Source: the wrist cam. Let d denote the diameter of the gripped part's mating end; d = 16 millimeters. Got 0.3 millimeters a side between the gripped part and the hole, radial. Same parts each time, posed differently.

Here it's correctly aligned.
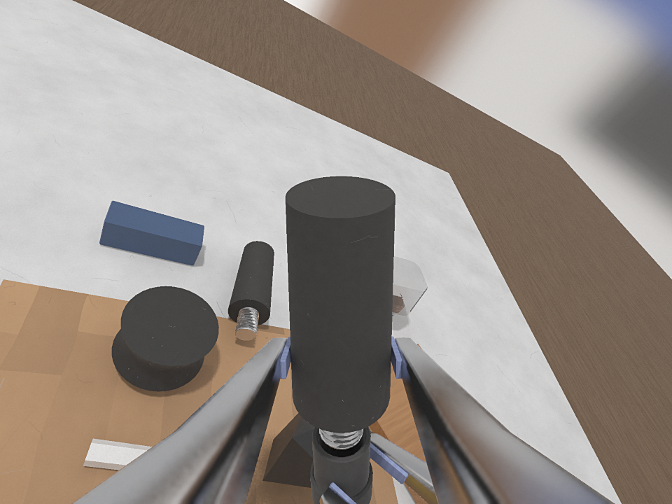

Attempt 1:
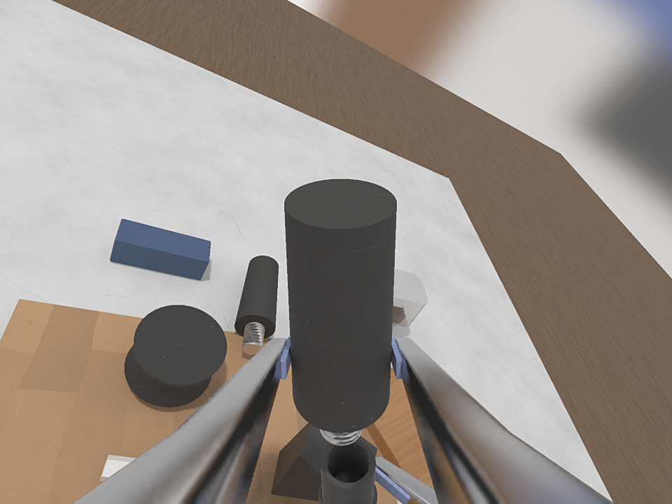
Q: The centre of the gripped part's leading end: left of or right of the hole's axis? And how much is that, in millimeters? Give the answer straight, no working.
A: 2.6 mm left
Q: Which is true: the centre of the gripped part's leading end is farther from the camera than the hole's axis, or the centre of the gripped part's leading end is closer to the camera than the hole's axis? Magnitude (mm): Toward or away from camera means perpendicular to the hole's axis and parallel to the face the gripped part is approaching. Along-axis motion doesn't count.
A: 0.4 mm farther
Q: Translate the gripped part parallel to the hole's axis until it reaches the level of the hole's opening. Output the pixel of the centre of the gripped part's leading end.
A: (341, 459)
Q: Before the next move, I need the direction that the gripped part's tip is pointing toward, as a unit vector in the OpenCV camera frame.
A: [0.01, 0.84, 0.54]

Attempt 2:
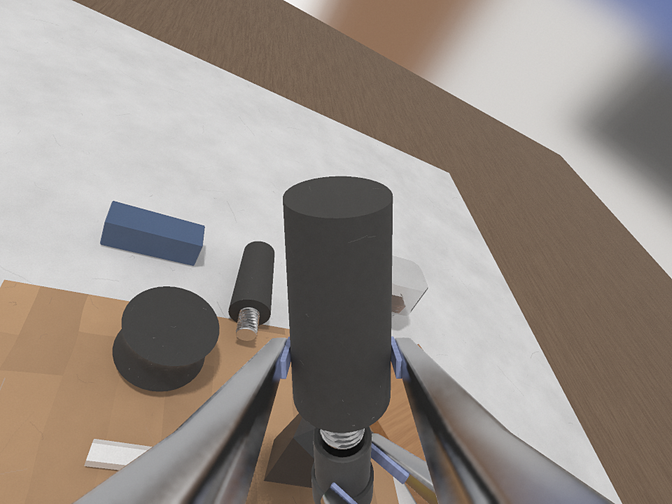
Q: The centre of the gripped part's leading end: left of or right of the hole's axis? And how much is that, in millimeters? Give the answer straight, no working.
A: 0.0 mm
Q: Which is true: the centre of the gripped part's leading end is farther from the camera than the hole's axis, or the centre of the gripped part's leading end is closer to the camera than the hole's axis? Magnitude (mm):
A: 0.0 mm
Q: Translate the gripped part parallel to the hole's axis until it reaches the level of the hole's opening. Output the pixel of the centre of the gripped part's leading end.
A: (342, 434)
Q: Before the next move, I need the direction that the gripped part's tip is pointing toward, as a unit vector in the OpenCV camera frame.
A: [0.02, 0.87, 0.50]

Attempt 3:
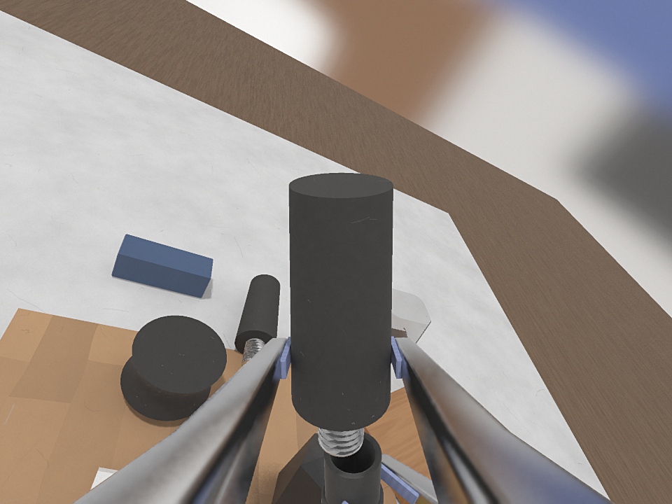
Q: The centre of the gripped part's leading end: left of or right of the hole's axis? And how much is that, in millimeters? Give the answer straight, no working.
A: 4.2 mm left
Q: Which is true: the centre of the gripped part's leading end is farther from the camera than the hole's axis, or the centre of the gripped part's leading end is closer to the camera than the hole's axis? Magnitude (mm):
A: 3.8 mm closer
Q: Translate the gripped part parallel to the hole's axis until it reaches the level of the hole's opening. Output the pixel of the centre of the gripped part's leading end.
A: (341, 460)
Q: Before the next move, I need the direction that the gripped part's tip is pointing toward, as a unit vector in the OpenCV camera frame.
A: [0.00, 0.92, 0.39]

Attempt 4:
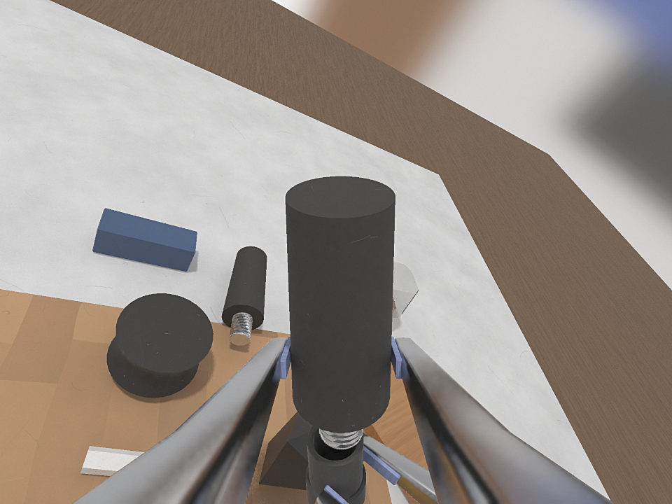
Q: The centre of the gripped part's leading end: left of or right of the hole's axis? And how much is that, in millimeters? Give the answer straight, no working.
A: 2.2 mm right
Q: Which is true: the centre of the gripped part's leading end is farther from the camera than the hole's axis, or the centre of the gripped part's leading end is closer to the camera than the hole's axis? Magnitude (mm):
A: 2.5 mm closer
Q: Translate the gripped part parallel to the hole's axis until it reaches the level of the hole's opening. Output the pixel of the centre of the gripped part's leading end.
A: (341, 444)
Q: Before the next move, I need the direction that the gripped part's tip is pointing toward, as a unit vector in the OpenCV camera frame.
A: [0.01, 0.87, 0.50]

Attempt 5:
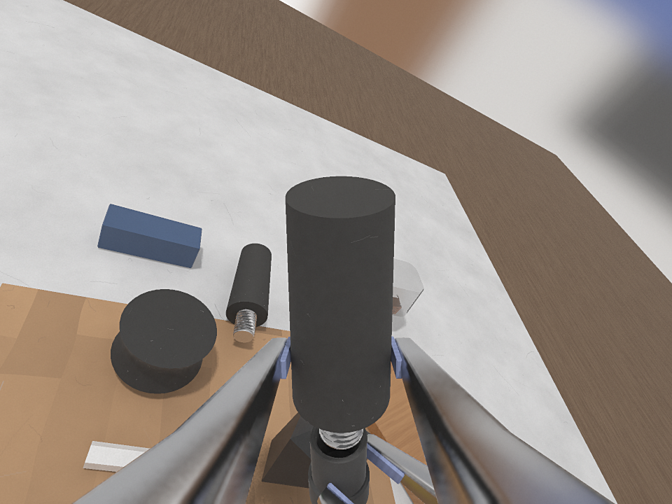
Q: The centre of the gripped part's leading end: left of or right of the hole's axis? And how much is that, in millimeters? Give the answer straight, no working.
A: 1.0 mm right
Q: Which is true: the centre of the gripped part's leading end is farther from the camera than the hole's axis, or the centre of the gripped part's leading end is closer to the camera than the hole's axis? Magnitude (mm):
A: 1.6 mm closer
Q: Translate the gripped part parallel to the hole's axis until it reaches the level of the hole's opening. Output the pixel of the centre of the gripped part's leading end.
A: (341, 439)
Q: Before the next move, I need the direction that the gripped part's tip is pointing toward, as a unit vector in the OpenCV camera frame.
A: [0.01, 0.87, 0.50]
